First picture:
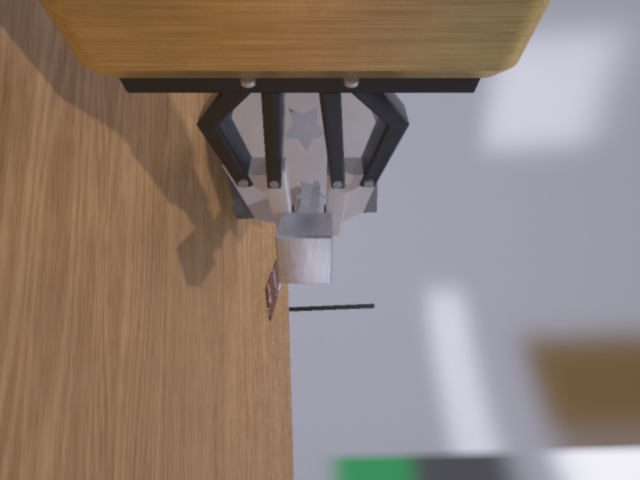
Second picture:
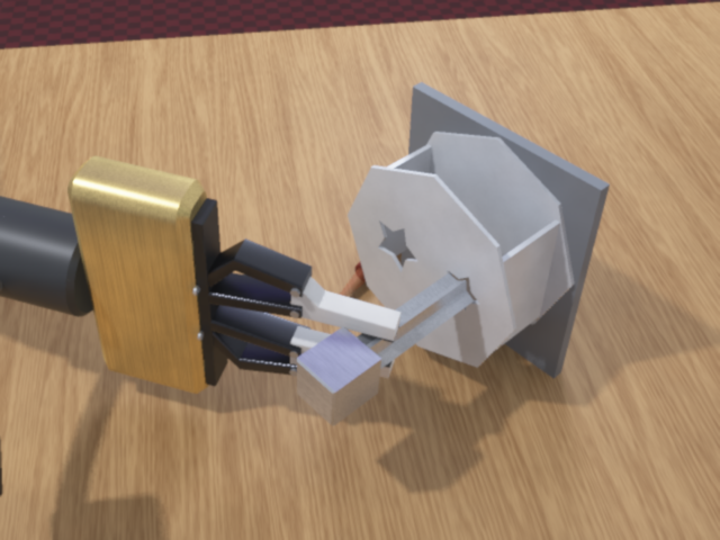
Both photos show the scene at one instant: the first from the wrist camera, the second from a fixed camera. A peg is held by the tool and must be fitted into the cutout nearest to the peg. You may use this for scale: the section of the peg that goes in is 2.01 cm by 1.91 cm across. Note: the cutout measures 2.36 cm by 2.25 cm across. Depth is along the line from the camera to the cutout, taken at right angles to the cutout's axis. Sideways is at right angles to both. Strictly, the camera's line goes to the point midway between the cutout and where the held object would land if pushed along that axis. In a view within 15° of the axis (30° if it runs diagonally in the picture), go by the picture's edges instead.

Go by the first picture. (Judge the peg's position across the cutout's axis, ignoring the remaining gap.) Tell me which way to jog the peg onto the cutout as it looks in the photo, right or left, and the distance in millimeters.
Left, 3 millimeters

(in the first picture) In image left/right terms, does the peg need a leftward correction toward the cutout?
Yes
